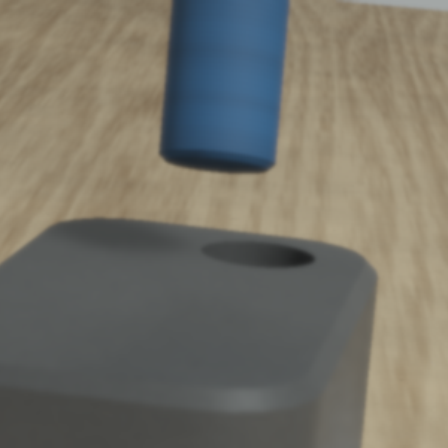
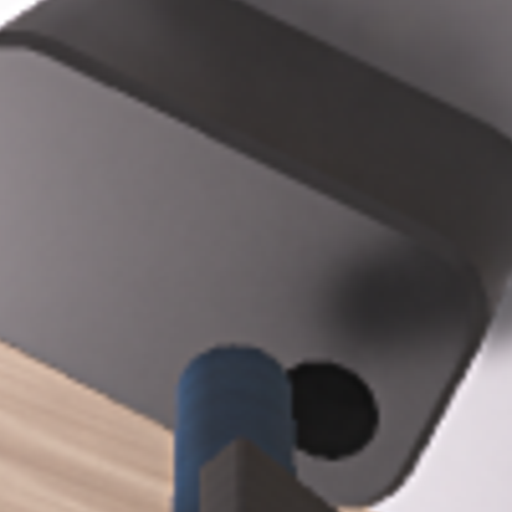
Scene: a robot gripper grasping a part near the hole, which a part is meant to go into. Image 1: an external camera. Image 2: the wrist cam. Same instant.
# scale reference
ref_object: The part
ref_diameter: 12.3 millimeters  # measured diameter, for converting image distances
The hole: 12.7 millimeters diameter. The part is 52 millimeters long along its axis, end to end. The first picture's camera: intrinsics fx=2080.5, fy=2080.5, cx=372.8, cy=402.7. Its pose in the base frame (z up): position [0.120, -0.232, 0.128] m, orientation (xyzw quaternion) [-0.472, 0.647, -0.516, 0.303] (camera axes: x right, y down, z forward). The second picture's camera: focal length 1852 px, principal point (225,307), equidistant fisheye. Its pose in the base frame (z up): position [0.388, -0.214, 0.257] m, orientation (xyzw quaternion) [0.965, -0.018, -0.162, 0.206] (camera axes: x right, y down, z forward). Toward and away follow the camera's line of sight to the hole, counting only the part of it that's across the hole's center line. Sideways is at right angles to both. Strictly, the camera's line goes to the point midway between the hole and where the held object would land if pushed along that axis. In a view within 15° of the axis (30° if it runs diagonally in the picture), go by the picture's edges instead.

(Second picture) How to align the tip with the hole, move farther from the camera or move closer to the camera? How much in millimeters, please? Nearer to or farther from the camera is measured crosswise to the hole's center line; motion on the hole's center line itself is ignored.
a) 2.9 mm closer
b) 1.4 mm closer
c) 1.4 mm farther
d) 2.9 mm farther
d

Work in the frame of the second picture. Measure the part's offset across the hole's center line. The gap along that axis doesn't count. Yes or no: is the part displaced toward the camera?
Yes

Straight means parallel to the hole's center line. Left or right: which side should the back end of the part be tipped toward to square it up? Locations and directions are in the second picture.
Left

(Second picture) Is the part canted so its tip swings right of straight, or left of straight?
Left
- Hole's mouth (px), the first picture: (258,254)
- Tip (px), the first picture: (216,165)
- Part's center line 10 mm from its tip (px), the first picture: (224,71)
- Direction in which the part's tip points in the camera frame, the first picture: [-0.08, 1.00, -0.03]
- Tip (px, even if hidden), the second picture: (234,390)
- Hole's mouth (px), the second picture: (324,410)
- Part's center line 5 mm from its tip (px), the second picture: (234,415)
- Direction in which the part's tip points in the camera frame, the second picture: [0.00, -0.49, 0.87]
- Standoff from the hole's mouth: 11.0 mm
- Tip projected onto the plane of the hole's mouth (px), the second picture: (263,346)
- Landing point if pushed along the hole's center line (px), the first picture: (209,268)

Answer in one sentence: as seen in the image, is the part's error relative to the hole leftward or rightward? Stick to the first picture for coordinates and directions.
Its error is leftward.
